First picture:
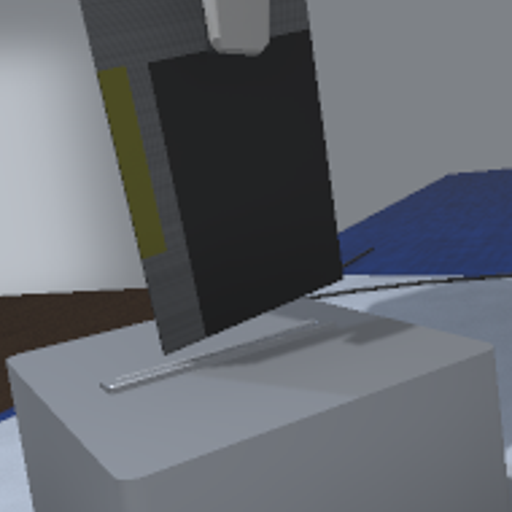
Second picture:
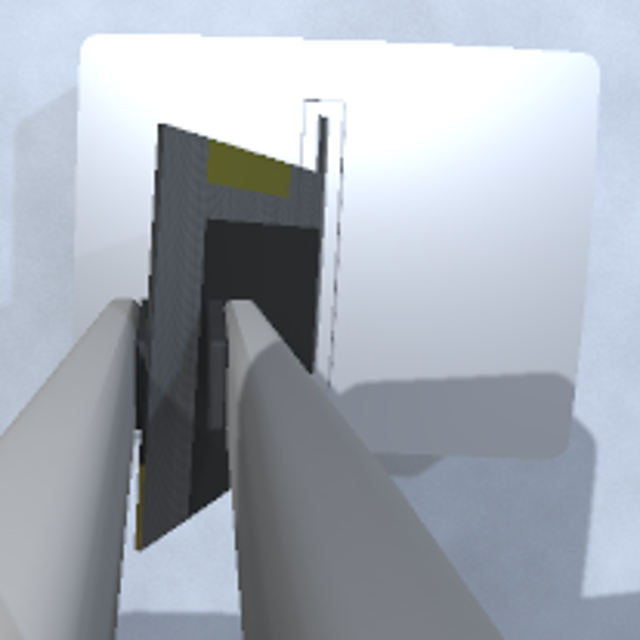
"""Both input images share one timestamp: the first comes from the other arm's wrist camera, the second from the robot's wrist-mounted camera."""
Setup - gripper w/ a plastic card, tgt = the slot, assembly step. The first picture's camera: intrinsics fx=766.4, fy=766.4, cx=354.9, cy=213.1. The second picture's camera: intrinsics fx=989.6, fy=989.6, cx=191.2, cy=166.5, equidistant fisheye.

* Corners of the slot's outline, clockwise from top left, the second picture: (319, 121), (326, 122), (314, 369), (307, 369)
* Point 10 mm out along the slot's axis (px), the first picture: (219, 310)
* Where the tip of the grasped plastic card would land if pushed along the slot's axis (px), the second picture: (315, 299)
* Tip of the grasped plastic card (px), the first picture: (260, 314)
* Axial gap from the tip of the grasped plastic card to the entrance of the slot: 6.0 mm
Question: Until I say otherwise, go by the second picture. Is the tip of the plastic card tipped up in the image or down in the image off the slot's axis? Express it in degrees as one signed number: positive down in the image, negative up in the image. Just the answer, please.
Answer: 8
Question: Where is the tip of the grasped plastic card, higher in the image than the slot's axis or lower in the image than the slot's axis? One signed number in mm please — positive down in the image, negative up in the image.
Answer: 11.0
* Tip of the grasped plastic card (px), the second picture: (314, 305)
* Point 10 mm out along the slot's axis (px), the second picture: (315, 255)
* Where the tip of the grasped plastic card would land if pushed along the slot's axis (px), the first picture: (263, 337)
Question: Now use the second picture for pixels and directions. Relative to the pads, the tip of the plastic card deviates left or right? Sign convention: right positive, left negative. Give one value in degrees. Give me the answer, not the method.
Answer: 21
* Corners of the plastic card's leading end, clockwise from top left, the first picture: (168, 352), (338, 280), (340, 281), (170, 354)
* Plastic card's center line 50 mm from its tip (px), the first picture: (226, 130)
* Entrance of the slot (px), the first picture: (225, 348)
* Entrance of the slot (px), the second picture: (317, 248)
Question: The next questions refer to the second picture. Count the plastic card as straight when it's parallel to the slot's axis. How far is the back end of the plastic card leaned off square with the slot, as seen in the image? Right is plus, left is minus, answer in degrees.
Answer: -11°
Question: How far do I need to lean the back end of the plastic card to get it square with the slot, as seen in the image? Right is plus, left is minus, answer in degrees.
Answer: 11°
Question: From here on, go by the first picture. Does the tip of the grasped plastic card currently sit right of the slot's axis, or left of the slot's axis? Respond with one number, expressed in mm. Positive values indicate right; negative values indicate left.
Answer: 10.0
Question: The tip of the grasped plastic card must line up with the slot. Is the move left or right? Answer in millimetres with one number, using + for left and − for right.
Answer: 10.0
